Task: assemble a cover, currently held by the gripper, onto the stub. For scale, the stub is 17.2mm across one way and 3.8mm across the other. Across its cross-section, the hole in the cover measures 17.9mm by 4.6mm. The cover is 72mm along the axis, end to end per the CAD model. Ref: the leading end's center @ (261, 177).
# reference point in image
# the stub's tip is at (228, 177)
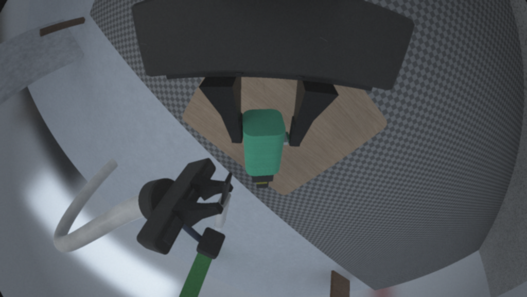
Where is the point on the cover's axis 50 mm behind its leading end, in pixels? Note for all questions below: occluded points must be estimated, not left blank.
(262, 142)
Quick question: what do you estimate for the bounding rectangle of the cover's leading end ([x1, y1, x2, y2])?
[254, 167, 268, 188]
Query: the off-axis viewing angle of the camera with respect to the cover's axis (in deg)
35°
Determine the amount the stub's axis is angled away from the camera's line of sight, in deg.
41°
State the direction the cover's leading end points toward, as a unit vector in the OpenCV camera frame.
[-0.04, 0.67, 0.74]
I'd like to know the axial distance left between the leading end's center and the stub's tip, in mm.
2.7 mm
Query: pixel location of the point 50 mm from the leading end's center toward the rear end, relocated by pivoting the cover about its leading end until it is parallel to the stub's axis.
(276, 139)
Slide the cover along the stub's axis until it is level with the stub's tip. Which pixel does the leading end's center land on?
(260, 179)
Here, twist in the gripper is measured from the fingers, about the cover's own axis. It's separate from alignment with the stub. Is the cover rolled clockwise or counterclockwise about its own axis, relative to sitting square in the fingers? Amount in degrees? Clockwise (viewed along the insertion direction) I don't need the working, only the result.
Counterclockwise, 8°
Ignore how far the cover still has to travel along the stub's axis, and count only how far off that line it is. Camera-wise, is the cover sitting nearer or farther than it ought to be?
farther
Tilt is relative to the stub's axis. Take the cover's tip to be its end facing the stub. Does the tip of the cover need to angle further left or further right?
Further left
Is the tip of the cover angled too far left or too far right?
Too far right
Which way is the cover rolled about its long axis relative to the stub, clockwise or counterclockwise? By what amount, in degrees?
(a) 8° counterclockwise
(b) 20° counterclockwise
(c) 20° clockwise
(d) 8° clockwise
b
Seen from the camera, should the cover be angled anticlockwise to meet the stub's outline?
No
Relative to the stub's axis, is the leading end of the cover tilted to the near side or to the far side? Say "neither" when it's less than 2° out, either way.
Far side
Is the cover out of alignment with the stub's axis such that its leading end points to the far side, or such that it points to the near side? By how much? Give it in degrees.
Far side, 9°
